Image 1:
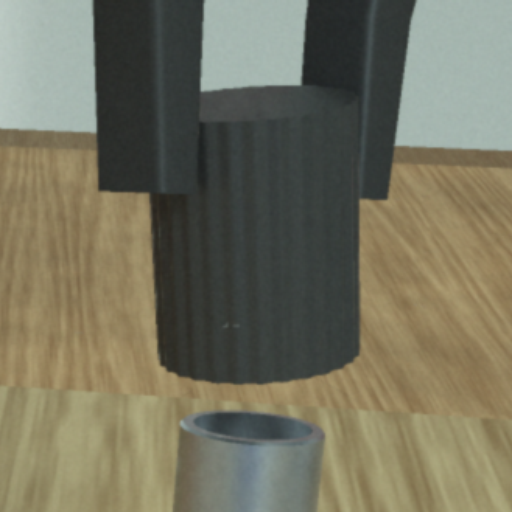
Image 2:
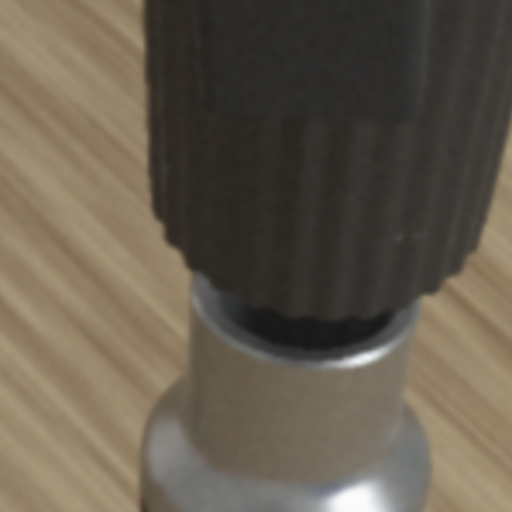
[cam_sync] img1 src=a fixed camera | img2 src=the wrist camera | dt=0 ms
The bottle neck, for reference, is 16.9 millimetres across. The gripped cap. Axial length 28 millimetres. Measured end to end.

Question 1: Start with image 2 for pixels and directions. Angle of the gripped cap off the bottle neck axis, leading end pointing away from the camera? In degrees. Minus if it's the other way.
10

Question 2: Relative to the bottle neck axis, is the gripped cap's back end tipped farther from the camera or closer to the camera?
Closer
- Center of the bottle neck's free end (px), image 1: [252, 425]
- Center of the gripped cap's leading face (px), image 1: [258, 353]
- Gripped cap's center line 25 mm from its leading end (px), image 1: [251, 134]
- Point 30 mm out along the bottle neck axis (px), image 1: [278, 163]
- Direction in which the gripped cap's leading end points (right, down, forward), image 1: [0.08, 0.92, 0.39]
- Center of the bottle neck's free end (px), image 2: [306, 286]
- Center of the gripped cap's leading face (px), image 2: [319, 190]
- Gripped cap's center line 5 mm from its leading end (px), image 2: [325, 133]
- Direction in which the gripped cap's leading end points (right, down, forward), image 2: [-0.08, 0.50, 0.86]
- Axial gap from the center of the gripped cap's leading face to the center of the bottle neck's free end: 0.86 cm
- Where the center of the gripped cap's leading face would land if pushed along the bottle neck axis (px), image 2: [308, 290]
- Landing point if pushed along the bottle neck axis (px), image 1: [251, 426]

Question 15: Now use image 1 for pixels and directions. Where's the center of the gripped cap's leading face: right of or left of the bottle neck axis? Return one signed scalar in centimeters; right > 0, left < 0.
-0.02

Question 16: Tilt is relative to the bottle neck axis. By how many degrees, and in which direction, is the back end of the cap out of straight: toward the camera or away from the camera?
7°, toward the camera

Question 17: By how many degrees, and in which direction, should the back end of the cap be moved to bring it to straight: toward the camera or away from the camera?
7°, away from the camera

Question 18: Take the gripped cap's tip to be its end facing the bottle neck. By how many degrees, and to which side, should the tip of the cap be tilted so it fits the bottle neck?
7° to the left

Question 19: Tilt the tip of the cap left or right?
Left
